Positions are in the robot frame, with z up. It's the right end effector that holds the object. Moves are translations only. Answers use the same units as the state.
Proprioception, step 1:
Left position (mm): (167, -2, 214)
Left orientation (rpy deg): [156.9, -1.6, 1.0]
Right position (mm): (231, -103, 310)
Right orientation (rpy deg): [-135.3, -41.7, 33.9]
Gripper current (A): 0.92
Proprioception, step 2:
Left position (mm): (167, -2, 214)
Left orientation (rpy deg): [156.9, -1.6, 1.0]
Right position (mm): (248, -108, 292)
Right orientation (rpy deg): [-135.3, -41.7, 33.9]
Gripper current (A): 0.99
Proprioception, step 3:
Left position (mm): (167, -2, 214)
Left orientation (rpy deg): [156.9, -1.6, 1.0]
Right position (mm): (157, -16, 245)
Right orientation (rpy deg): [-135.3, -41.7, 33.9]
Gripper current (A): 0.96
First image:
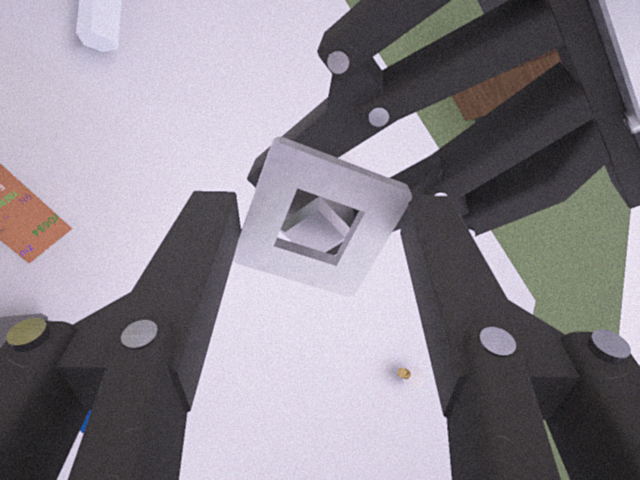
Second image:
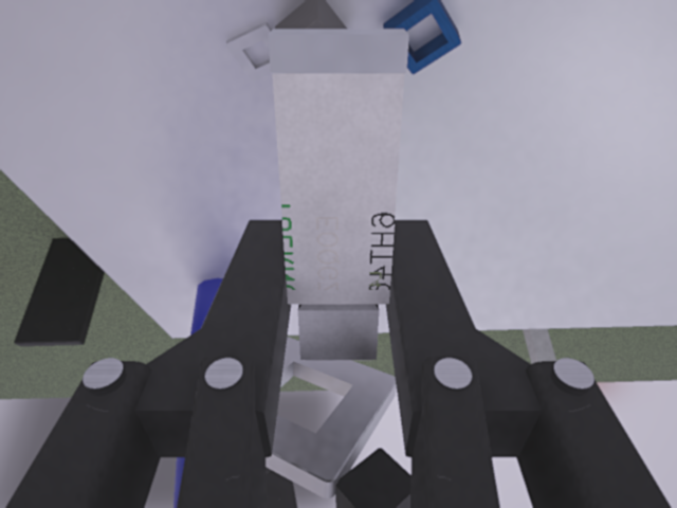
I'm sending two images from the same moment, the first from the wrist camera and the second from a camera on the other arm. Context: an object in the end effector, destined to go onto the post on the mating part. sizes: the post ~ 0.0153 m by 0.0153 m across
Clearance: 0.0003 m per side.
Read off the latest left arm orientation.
[156.9, -1.6, 1.0]

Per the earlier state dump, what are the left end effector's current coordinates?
(167, -2, 214)
